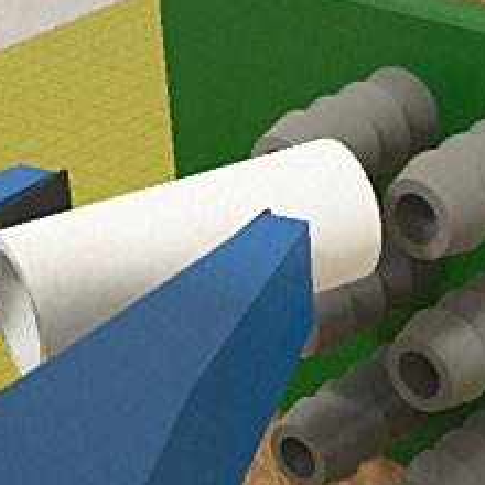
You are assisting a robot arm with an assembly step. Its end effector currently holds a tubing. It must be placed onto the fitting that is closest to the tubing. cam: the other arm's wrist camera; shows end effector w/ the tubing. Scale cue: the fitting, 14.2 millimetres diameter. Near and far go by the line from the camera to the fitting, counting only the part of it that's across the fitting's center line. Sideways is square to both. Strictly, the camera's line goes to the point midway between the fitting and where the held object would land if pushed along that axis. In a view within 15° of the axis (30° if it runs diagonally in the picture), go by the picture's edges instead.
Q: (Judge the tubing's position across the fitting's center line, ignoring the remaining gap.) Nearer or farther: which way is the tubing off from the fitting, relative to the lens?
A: Farther
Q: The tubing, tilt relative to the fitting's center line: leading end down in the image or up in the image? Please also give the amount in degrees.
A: down, 11 deg
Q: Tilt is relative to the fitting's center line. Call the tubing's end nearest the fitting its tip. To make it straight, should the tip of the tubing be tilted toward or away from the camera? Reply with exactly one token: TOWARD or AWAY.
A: AWAY
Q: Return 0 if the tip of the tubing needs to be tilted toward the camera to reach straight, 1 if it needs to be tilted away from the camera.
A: 1
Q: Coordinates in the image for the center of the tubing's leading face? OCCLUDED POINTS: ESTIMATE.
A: (343, 208)
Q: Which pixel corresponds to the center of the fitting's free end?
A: (416, 219)
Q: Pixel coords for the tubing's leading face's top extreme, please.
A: (319, 141)
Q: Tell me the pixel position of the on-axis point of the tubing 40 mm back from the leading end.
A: (46, 300)
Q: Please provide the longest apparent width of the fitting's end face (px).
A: 87 px
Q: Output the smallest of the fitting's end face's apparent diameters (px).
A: 61 px
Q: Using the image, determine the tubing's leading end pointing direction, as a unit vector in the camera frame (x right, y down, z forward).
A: [0.85, -0.27, 0.46]
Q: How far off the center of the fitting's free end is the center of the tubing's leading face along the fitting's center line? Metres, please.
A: 0.0070 m
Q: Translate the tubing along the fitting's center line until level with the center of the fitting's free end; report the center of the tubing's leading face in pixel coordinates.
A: (378, 188)
